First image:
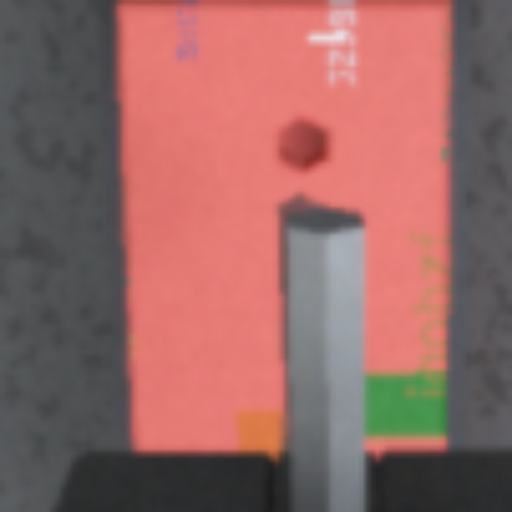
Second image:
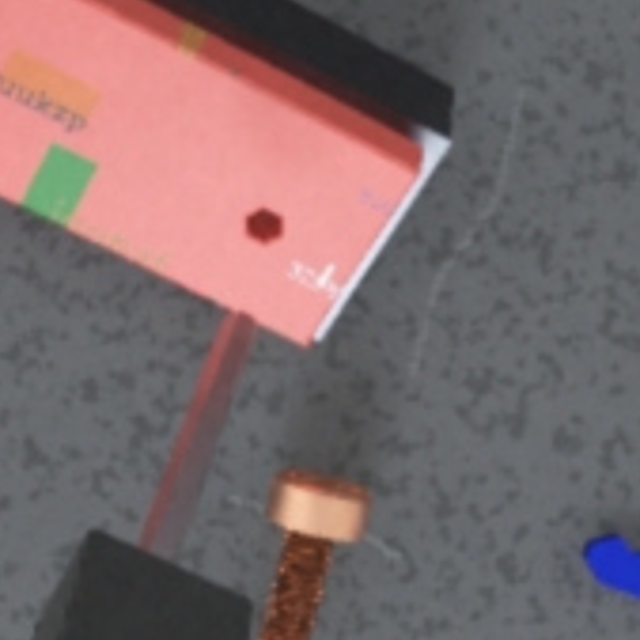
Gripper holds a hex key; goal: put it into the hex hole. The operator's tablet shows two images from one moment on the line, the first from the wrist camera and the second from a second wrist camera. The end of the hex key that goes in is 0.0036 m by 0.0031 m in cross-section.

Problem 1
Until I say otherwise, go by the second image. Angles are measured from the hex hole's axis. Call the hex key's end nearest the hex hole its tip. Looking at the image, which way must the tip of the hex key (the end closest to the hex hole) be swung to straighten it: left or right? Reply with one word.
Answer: left
